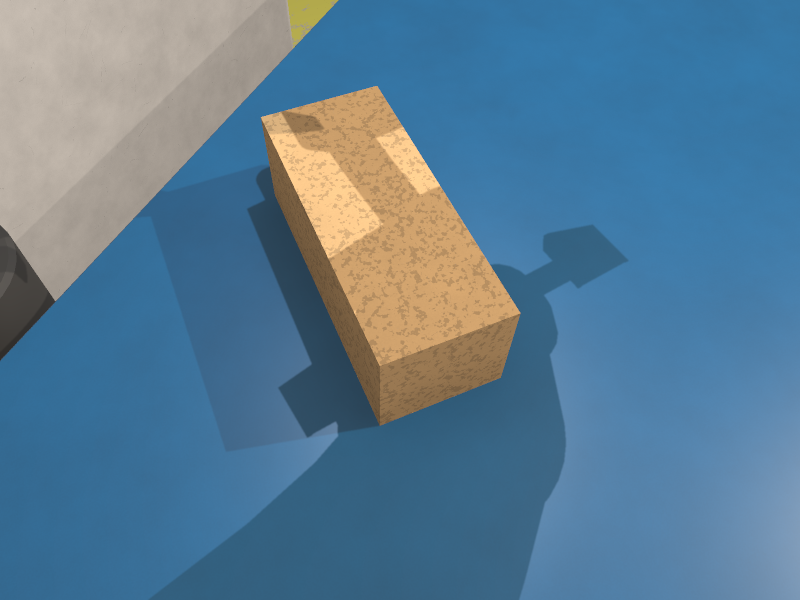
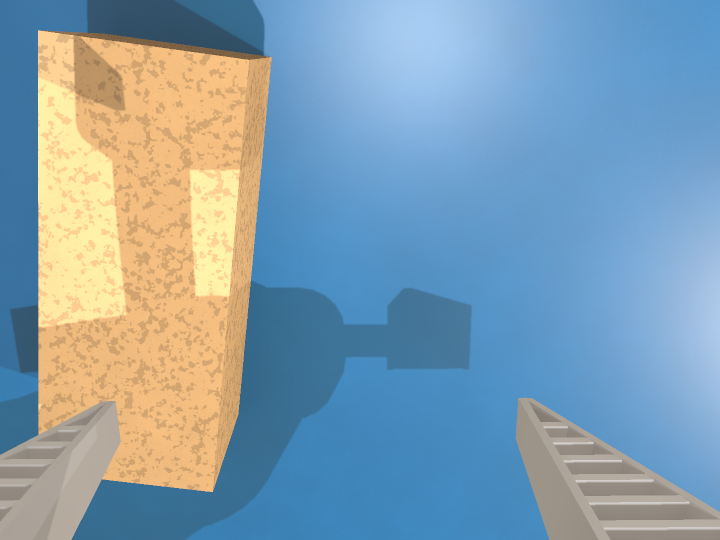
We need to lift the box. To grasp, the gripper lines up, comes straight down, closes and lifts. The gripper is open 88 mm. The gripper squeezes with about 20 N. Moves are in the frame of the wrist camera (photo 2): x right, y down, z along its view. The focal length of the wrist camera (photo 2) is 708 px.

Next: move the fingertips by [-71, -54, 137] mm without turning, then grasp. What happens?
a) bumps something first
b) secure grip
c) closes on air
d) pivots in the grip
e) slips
b

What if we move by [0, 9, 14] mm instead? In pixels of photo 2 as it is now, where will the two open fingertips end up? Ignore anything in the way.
[138, 446] and [503, 443]

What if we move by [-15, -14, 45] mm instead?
[118, 338] and [428, 335]

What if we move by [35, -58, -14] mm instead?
[268, 147] and [705, 143]
